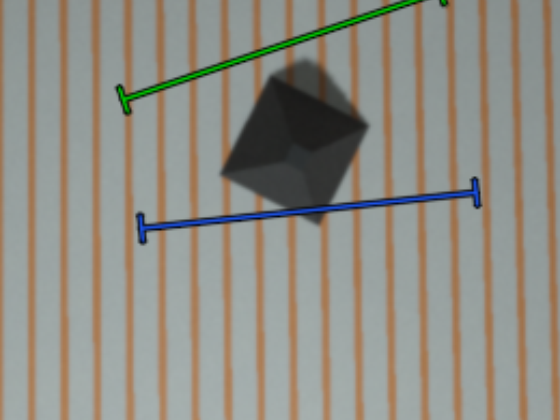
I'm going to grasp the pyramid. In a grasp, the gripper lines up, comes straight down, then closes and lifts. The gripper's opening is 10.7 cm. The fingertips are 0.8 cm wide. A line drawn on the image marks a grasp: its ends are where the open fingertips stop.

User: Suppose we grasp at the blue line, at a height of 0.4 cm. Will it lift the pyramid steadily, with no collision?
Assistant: No
